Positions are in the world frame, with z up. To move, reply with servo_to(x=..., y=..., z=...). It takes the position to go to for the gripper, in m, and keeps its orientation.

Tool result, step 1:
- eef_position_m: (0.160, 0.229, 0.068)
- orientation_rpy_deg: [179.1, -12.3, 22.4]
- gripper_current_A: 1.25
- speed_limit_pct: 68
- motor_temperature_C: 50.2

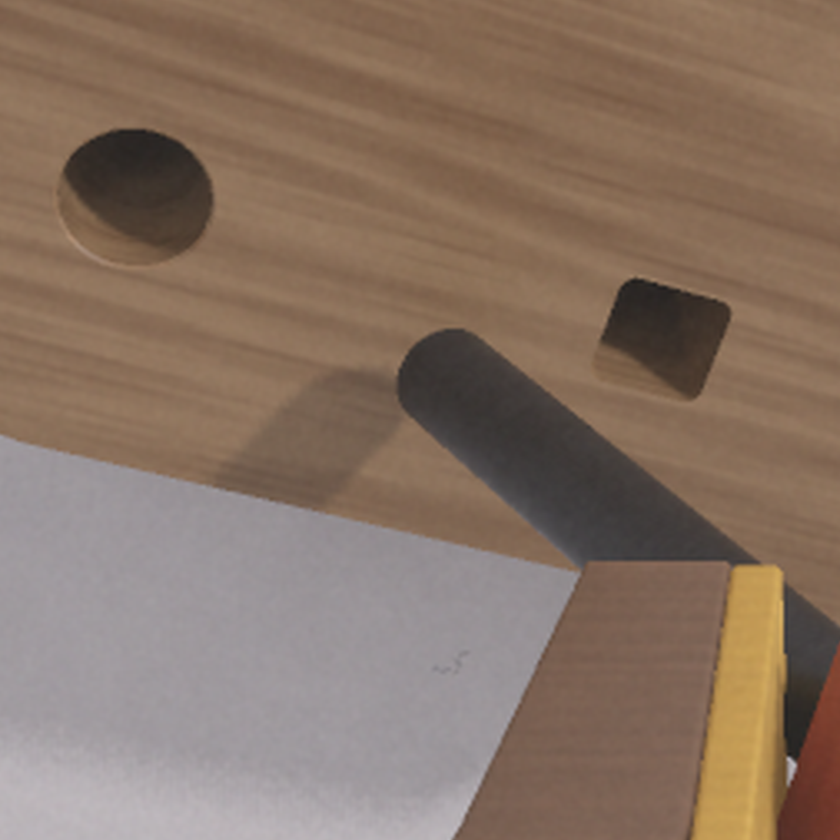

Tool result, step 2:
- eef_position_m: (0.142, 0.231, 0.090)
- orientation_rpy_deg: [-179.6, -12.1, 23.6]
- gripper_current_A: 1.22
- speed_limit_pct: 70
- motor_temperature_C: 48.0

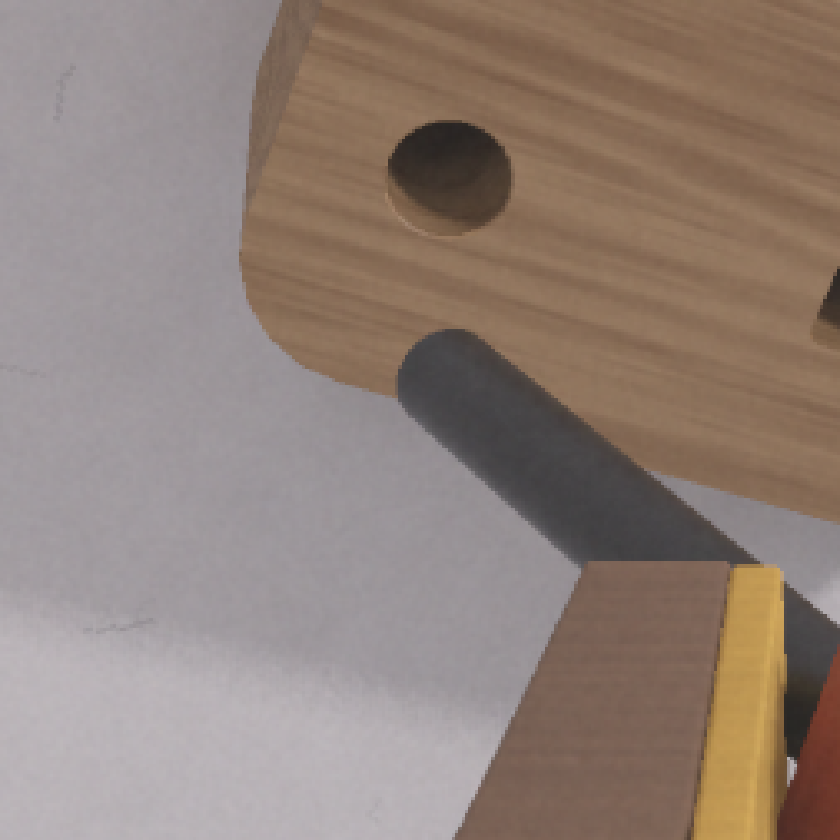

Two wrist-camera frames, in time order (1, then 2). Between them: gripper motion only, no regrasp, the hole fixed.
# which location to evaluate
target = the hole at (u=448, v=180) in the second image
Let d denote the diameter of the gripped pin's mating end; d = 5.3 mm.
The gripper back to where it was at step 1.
servo_to(x=0.160, y=0.229, z=0.068)

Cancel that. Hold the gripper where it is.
servo_to(x=0.142, y=0.231, z=0.090)
